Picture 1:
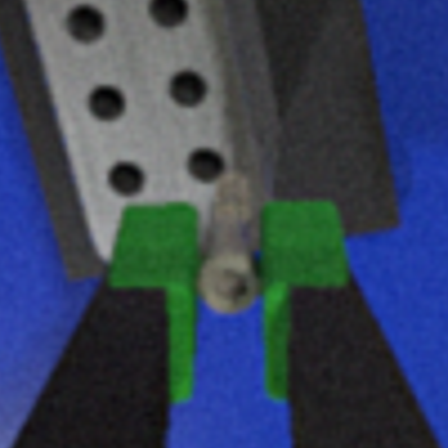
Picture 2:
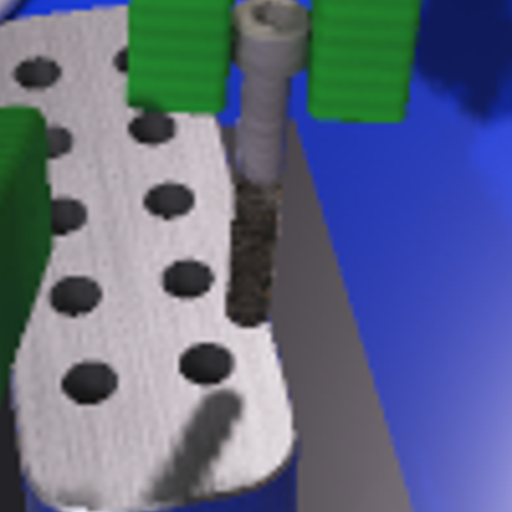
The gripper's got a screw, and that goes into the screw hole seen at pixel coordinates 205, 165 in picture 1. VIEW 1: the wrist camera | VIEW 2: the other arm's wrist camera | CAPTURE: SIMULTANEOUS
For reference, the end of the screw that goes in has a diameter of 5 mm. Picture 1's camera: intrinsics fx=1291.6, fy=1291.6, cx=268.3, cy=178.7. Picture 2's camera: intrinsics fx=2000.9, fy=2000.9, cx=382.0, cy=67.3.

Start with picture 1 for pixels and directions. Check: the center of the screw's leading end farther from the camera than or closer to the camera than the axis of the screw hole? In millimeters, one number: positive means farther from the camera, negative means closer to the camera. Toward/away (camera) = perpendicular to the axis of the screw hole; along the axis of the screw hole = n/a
-1
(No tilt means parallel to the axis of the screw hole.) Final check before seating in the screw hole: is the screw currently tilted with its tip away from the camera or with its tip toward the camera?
It is tilted with its tip 6° away from the camera.
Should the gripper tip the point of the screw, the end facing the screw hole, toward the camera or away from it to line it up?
Toward the camera
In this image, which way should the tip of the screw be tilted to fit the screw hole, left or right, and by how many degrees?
Right, 3 degrees
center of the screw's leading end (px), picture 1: [231, 186]
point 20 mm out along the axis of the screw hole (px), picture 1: [193, 220]
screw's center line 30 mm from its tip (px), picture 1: [230, 259]
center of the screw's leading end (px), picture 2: [247, 313]
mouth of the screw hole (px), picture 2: [206, 363]
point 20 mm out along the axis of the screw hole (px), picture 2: [203, 237]
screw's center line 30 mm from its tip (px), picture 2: [266, 87]
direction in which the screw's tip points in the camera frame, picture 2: [-0.10, 0.81, 0.58]
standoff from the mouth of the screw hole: 8 mm
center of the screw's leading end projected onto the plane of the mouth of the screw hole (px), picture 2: [247, 362]
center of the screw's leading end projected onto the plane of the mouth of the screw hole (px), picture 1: [234, 165]
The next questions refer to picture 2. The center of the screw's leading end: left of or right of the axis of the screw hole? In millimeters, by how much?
right, 4 mm
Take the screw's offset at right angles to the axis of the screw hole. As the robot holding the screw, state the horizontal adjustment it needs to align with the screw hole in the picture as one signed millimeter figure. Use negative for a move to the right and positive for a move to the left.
+4 mm
